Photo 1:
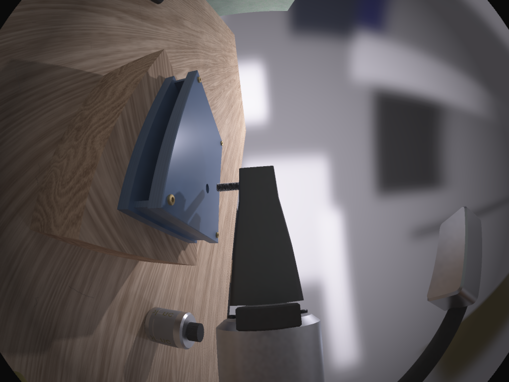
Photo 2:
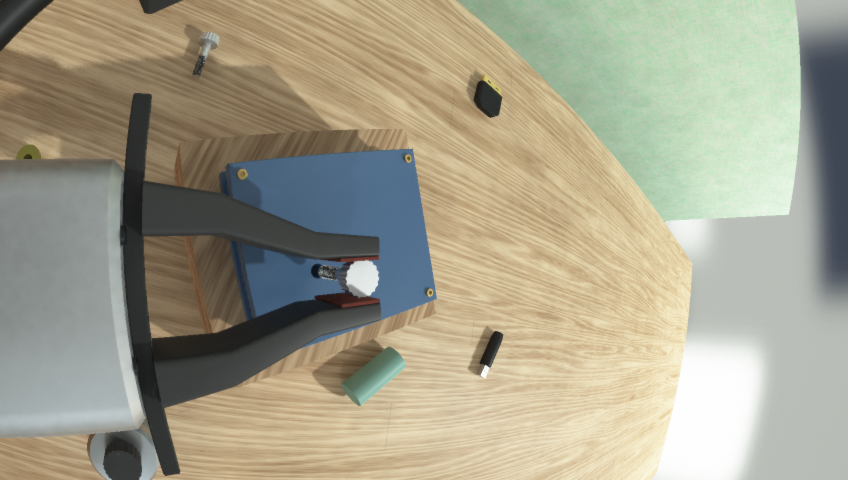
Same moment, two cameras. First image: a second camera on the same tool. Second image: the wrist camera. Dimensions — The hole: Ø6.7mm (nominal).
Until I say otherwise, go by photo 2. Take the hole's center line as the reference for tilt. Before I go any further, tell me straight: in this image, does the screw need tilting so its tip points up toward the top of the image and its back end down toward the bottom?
No

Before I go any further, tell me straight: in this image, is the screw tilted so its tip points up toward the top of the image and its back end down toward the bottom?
Yes

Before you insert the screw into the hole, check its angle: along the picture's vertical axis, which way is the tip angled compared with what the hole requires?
Up

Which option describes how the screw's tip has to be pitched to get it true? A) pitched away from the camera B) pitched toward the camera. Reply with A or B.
A

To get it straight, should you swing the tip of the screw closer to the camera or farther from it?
farther

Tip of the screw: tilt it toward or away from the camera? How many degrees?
Away, 2°
